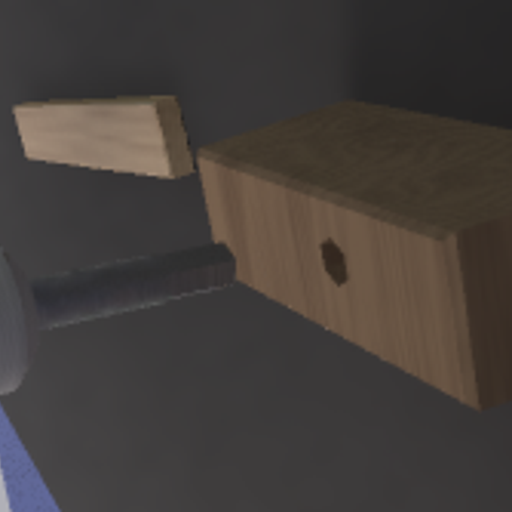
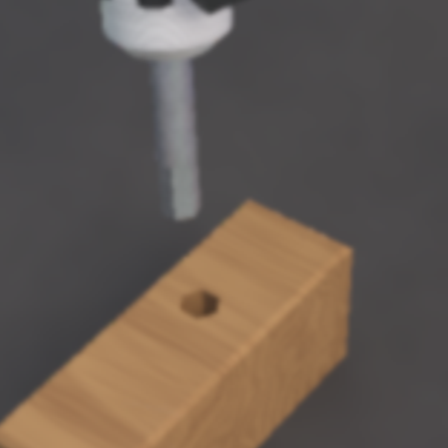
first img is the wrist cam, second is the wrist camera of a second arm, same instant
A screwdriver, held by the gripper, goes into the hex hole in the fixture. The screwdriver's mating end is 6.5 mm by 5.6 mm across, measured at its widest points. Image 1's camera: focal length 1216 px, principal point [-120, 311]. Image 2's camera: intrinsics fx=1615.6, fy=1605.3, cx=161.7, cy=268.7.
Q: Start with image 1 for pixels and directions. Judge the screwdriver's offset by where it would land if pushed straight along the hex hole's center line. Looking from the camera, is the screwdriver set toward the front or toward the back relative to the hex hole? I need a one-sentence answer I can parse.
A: It is set toward the front.
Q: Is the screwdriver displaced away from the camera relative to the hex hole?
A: No
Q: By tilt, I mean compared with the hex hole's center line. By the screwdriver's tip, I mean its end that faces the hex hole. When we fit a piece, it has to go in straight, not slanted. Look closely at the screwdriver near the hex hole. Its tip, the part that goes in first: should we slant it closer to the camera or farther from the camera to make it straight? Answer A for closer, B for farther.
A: A
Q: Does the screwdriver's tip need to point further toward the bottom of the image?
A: No
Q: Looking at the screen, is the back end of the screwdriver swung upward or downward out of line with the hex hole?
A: upward
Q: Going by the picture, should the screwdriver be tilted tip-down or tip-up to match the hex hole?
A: tip-up
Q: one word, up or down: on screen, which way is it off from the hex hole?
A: up
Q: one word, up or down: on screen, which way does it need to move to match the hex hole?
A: down
